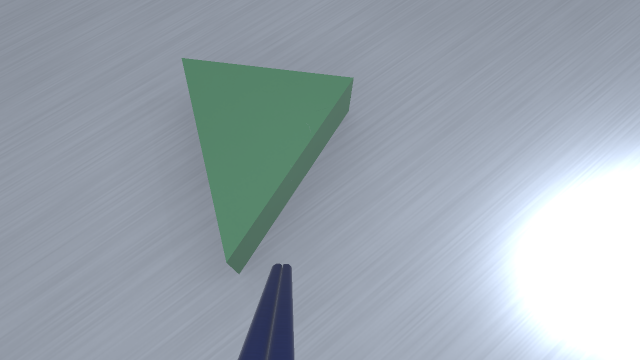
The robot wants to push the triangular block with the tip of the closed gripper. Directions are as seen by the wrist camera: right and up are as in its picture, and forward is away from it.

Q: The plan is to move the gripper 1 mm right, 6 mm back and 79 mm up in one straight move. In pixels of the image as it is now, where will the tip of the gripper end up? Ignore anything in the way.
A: (283, 8)

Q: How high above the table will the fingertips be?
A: 50 mm

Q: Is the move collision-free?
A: Yes

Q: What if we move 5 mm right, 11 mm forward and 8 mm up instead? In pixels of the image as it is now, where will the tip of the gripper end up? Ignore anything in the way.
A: (299, 238)

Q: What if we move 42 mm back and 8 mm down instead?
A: (264, 350)
